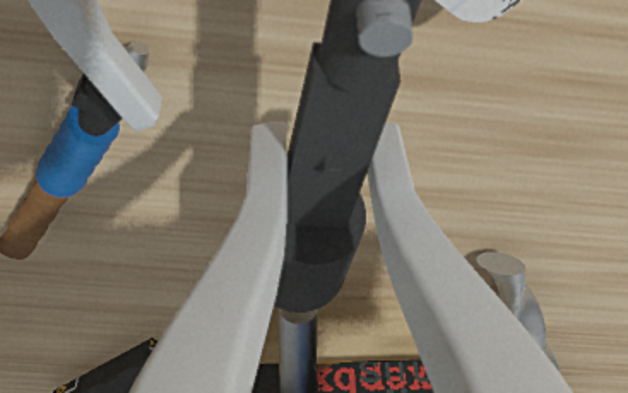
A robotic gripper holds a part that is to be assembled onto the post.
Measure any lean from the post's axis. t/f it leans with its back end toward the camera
true

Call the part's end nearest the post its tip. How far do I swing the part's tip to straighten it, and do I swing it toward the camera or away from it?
8.2°, toward the camera

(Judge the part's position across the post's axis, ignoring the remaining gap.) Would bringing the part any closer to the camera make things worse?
Yes

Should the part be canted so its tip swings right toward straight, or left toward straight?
Right

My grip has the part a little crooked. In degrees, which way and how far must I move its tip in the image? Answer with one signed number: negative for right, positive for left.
-7.5°
